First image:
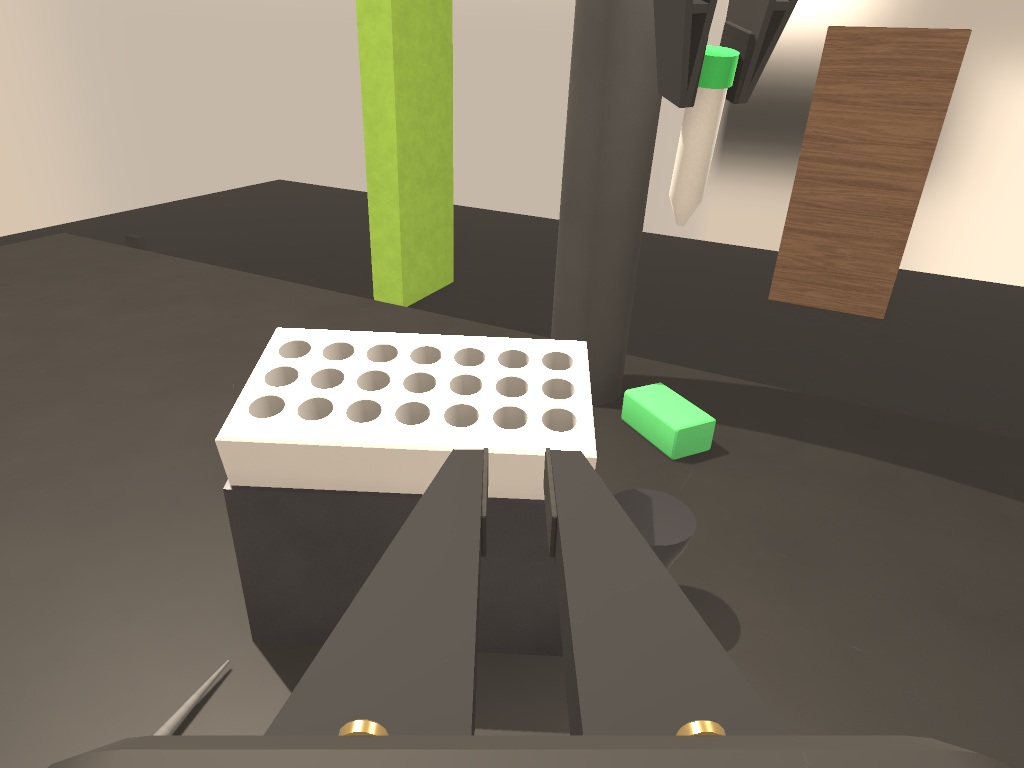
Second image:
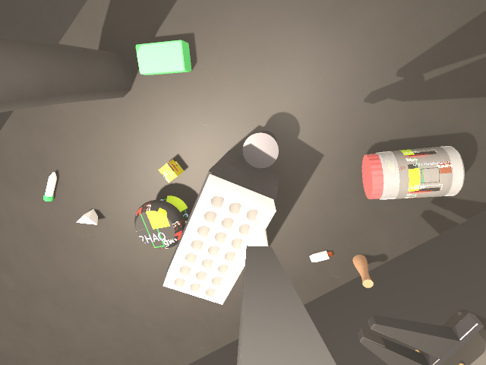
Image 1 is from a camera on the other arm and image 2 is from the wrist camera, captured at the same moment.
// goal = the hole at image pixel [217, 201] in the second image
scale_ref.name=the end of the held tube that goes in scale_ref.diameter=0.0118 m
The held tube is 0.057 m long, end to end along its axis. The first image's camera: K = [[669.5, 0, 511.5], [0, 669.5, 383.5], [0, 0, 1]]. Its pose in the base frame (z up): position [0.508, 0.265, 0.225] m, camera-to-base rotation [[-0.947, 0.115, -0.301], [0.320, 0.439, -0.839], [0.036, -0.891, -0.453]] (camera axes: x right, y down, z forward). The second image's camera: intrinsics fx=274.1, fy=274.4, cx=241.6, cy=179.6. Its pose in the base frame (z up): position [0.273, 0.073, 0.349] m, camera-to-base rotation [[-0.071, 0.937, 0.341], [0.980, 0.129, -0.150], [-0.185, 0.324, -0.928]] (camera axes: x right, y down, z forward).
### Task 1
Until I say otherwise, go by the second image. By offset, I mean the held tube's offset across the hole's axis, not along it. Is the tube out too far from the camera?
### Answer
No
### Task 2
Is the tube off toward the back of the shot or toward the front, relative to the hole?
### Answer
Toward the front
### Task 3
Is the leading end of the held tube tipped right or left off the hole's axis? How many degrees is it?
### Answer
0°
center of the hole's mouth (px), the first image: (557, 360)
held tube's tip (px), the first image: (680, 224)
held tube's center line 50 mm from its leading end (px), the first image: (710, 76)
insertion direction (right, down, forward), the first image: [-0.03, 0.78, 0.63]
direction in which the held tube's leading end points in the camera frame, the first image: [-0.03, 0.78, 0.63]
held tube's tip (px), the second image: (256, 223)
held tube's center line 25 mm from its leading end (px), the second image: (259, 244)
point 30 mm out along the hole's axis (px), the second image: (215, 217)
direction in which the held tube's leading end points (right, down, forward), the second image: [0.00, -0.41, 0.91]
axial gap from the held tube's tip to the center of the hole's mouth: 79.9 mm
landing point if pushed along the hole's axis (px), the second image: (252, 179)
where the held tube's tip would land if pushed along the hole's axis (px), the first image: (645, 395)
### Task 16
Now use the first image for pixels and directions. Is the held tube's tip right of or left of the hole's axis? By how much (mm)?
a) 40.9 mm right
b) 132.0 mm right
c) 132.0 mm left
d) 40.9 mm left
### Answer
a
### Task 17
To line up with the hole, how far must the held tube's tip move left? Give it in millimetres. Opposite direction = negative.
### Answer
+40.9
